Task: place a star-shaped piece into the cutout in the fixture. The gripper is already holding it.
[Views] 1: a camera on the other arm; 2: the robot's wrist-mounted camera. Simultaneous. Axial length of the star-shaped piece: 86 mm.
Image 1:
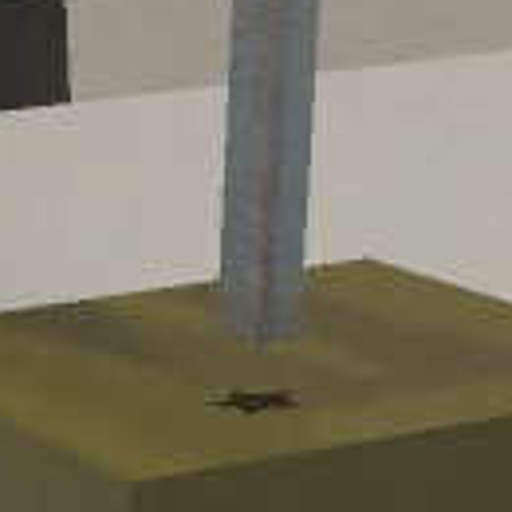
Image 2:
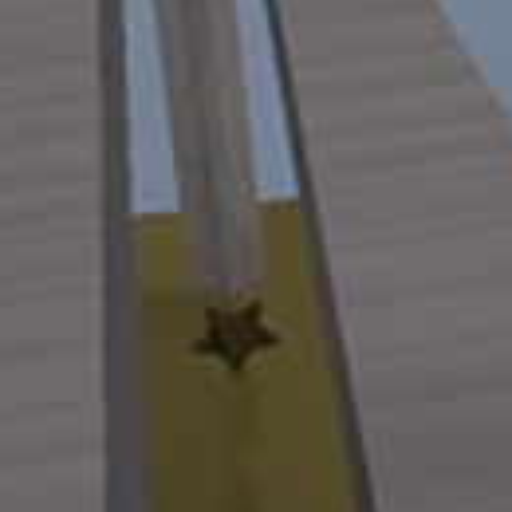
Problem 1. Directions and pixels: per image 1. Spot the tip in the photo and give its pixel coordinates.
(258, 335)
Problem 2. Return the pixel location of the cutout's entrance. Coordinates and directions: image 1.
(256, 401)
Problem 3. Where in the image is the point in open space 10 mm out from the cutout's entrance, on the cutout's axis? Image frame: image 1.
(253, 308)
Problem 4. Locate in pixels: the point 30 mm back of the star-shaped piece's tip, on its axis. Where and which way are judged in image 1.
(274, 53)
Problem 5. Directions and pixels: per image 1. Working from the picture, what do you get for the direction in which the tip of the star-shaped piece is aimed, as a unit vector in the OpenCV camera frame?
[-0.04, 0.89, 0.46]
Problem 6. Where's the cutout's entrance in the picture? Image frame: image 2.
(234, 334)
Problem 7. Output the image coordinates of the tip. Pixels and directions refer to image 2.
(227, 278)
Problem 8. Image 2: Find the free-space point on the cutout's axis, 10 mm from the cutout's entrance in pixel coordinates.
(225, 265)
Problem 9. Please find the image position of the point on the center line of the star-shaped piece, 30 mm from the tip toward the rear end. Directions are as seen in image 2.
(197, 29)
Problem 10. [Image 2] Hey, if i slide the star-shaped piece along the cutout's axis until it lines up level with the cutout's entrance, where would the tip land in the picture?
(234, 327)
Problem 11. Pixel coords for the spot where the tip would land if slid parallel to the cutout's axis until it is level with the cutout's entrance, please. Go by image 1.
(260, 403)
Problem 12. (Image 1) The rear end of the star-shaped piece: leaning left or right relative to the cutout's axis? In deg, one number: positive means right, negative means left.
4
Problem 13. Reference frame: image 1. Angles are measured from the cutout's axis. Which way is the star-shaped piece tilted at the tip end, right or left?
Left
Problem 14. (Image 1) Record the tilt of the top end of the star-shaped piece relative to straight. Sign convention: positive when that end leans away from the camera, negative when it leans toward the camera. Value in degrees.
-8°
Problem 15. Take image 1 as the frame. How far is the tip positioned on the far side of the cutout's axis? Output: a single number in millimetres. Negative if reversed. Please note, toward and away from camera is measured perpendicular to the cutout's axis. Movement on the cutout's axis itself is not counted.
-0.8
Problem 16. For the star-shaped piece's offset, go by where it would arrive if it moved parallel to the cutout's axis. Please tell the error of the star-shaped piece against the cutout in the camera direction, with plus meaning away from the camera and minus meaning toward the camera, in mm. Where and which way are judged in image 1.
-0.8 mm
